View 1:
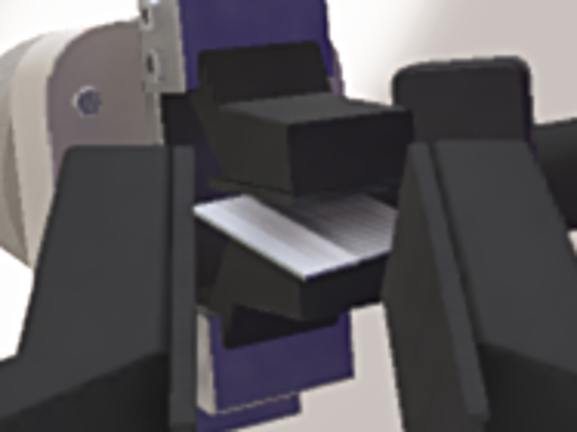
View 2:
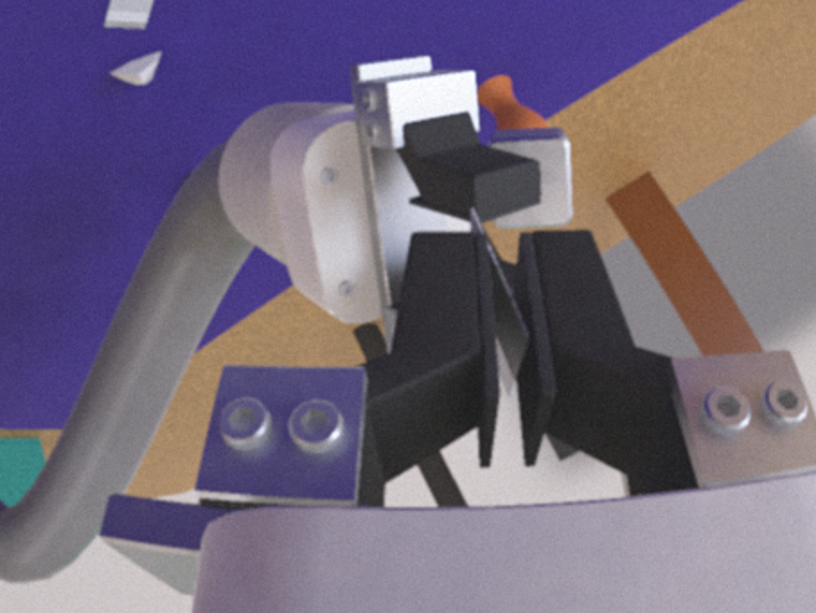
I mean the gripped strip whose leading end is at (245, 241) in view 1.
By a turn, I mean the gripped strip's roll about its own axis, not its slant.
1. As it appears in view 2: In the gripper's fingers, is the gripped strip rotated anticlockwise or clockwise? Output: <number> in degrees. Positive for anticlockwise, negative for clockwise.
18
